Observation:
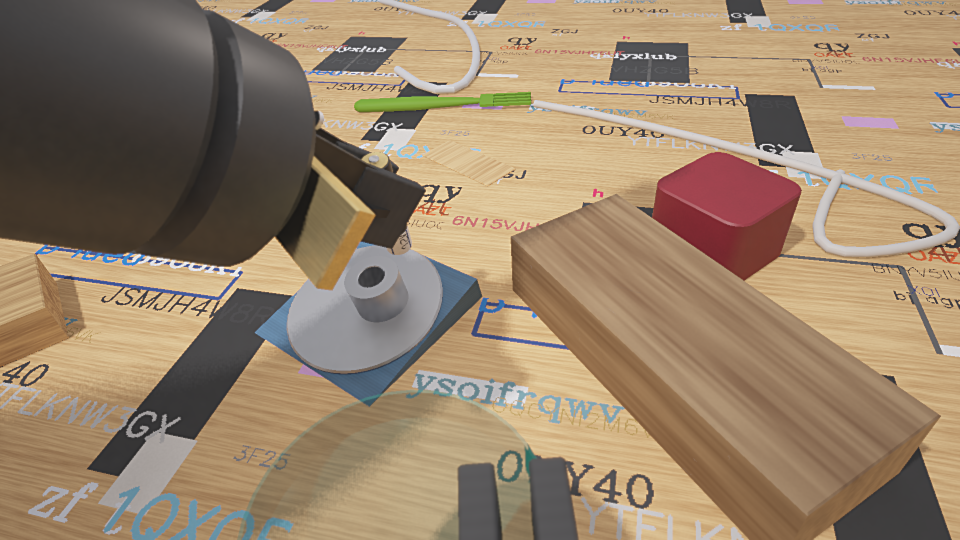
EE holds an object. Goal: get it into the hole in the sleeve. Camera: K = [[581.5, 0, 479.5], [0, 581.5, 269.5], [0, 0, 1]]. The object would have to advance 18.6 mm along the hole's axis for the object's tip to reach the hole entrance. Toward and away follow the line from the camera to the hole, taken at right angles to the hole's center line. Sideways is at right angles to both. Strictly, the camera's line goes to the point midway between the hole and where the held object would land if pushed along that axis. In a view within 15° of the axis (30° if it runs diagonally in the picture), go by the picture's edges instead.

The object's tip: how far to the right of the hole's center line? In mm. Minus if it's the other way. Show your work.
Tip at x=399, y=245, hole at x=371, y=276
Gap along the axis ≈ 18.6 mm
Pushed straight in, it lands at x=411, y=275
Its miss has a component of 37.3 px right
Scale that way ≈ 2.37 px/mm
Offset = 37.3 / 2.37 = 15.7 mm
So: 15.7

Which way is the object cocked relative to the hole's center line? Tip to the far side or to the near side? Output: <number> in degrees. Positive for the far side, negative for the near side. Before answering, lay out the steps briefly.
Tip at x=399, y=245
30 mm back along its center line: x=383, y=191
If it were straight, that would be at x=376, y=188
The difference has a component of 4.1 px to the near side
At about 1.72 px/mm, that's 4.1 / 1.72 = 2.4 mm
Its tail end leans asin(2.4 / 30) = 5° that way, so its tip points to the far side
So: 5

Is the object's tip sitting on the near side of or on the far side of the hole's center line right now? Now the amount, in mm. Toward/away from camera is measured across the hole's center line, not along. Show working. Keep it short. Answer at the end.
Tip at x=399, y=245, hole at x=371, y=276
Gap along the axis ≈ 18.6 mm
Pushed straight in, it lands at x=411, y=275
Its miss has a component of 15.3 px to the near side
Scale that way ≈ 1.67 px/mm
Offset = 15.3 / 1.67 = 9.2 mm
So: 9.2 mm to the near side

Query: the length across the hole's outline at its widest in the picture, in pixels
28

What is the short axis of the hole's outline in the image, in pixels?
19

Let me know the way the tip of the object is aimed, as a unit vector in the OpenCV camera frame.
[0.09, 0.62, 0.78]
